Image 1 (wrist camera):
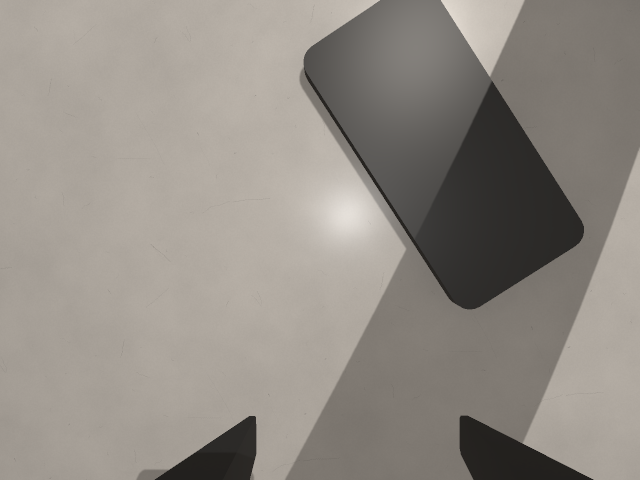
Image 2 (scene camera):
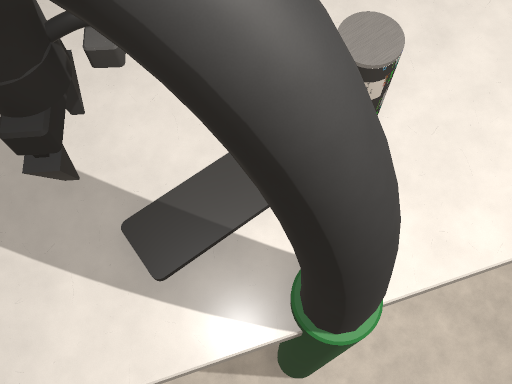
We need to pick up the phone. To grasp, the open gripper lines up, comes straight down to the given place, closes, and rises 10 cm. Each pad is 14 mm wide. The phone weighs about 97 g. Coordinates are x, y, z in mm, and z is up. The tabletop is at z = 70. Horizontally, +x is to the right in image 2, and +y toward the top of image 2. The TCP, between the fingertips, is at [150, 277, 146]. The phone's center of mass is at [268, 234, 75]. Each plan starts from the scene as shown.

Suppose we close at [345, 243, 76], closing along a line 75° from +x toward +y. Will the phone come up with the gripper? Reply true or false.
false

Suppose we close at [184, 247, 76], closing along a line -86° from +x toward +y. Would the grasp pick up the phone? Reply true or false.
false
